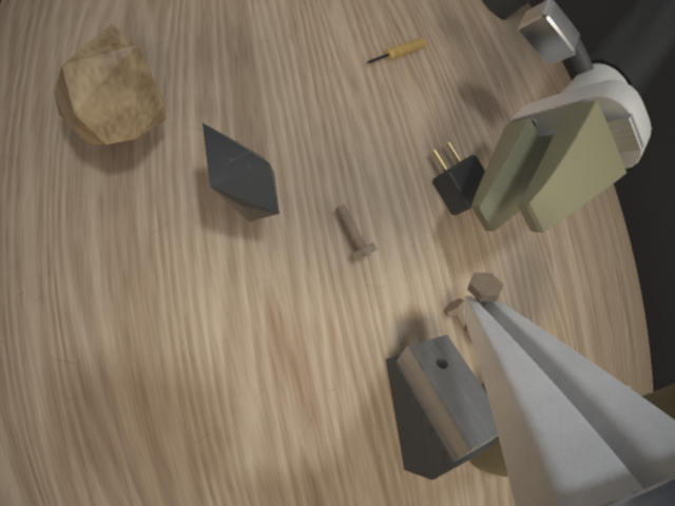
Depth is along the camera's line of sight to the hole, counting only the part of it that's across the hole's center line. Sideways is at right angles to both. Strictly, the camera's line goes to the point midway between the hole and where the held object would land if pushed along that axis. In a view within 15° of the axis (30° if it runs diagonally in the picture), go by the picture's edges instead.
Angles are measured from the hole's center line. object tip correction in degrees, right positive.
-12
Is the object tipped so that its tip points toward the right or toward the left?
Its tip points toward the right.
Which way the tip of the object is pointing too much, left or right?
It points too much to the right.
